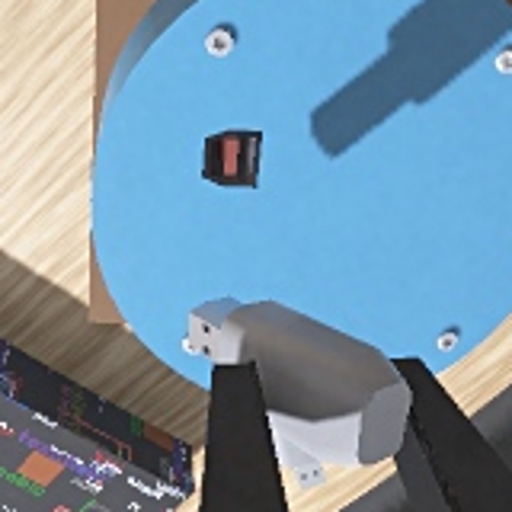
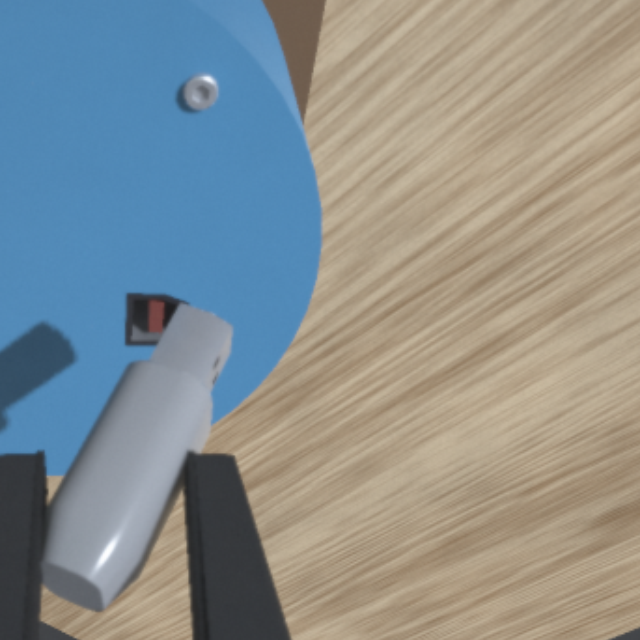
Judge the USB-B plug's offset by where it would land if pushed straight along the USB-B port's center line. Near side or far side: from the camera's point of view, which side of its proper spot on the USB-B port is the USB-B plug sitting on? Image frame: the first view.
Far side
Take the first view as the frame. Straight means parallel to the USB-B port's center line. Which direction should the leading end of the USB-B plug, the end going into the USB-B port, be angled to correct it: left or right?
right
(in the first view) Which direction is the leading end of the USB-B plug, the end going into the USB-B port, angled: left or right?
left
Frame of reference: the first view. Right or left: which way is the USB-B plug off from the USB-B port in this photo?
It's off to the left.
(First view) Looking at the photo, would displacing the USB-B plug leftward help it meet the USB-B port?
No
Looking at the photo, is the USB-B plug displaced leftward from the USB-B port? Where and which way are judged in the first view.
Yes
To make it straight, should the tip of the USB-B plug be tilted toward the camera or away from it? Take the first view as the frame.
The tip should be tilted 6° toward the camera.
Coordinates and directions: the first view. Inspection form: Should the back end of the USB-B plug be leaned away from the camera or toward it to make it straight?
The back end should be leaned 6° away from the camera.
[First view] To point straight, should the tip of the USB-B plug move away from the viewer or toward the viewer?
toward
